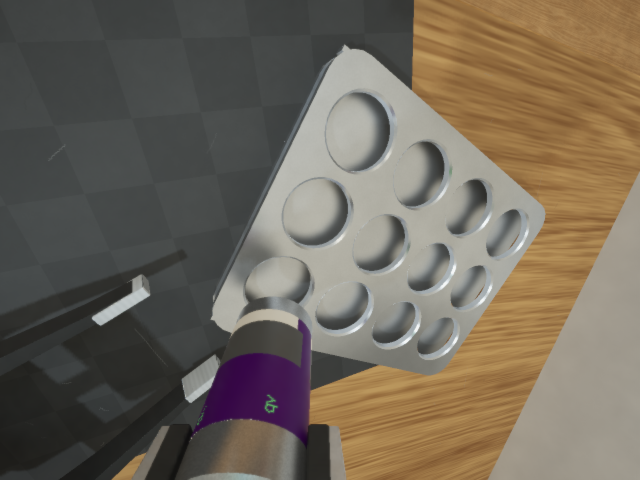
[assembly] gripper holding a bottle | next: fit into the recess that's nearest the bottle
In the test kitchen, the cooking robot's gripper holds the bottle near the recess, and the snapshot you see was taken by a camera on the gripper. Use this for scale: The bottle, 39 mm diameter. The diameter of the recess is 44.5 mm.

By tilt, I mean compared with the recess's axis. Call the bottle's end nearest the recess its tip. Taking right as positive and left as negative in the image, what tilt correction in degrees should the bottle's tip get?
-19°
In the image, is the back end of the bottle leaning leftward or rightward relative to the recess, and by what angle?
Leftward, 19°
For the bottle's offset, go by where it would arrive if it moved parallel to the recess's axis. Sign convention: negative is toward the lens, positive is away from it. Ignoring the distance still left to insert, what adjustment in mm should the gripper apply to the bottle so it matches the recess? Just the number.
2.8
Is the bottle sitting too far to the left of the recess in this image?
Yes
